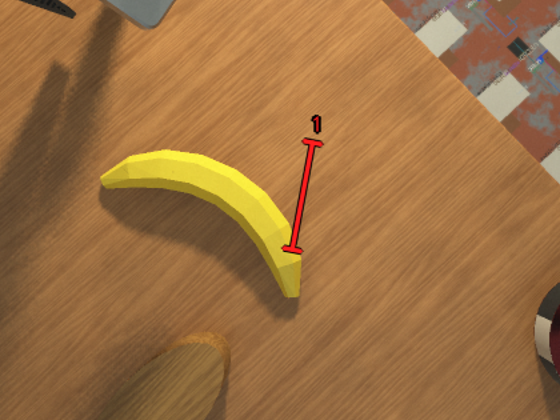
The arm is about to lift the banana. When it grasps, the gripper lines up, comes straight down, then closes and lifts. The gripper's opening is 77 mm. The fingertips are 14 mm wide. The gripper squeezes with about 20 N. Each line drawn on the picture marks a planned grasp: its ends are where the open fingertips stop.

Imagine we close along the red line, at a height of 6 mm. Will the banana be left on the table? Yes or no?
Yes
